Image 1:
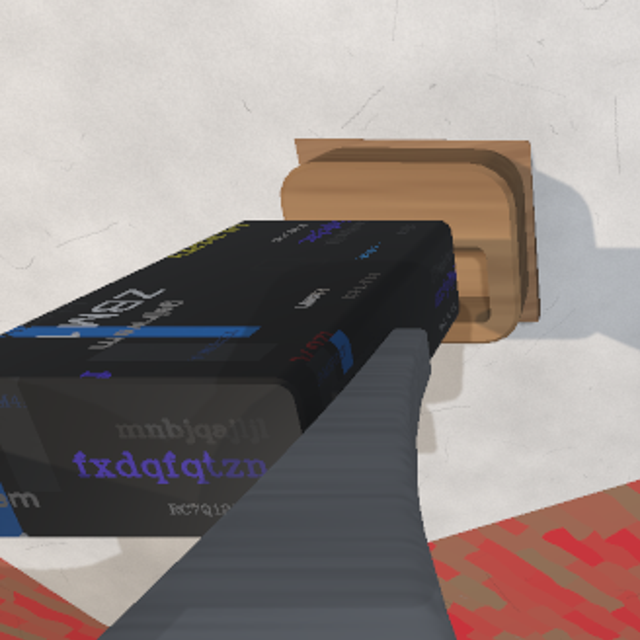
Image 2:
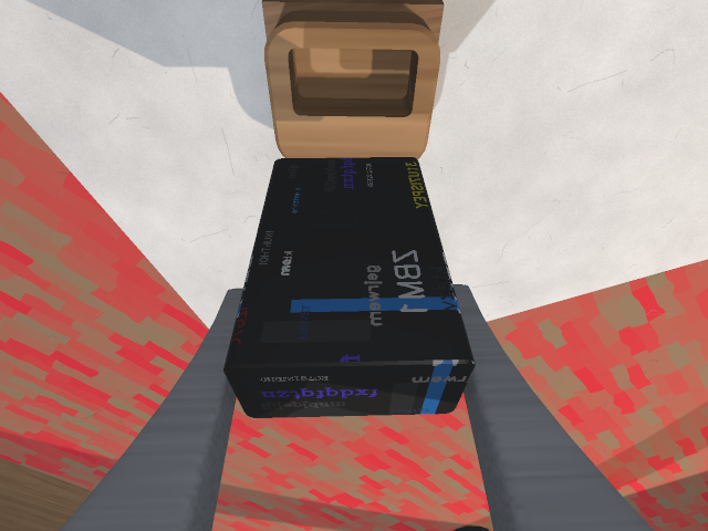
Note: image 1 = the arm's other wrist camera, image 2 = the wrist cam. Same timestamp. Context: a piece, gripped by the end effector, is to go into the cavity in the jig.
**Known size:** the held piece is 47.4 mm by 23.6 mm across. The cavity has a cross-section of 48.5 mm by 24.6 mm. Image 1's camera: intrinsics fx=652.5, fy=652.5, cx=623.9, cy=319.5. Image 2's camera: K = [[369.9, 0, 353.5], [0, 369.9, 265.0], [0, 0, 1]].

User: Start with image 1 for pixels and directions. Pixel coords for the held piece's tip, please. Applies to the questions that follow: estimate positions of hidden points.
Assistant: (352, 270)

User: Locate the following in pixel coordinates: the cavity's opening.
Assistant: (406, 285)

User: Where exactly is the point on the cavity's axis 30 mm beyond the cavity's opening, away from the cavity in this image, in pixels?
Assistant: (374, 329)

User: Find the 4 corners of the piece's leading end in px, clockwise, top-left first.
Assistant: (239, 222), (449, 222), (459, 316), (261, 316)

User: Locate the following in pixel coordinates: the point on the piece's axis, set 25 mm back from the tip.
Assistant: (302, 312)

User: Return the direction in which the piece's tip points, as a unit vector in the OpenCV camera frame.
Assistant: [0.00, -0.39, 0.92]

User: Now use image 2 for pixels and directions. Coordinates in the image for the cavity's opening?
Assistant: (353, 84)

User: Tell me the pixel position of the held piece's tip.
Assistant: (346, 187)

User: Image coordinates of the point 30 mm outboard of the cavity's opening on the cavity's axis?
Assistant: (352, 115)

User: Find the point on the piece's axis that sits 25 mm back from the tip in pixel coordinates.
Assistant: (347, 235)

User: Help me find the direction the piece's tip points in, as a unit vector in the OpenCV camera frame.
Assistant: [-0.02, -0.72, 0.70]

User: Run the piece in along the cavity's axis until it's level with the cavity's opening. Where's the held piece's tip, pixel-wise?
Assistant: (348, 135)

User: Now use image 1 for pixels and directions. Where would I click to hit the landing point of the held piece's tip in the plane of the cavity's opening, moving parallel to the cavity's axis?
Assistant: (403, 218)

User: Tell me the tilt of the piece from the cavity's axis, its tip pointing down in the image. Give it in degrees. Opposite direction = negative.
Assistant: 2

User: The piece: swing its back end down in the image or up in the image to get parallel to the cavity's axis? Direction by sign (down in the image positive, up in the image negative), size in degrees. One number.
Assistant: 2

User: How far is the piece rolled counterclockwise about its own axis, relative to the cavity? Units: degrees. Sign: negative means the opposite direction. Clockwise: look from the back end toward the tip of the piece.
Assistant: 1

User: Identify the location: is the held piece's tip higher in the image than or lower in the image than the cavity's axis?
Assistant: higher

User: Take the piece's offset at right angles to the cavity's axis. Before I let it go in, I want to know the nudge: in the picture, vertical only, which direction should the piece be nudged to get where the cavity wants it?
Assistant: Down

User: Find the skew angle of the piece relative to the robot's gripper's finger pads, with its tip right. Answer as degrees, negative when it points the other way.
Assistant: 0

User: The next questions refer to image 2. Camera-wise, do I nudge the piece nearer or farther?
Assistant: nearer

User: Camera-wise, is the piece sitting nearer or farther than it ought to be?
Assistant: farther
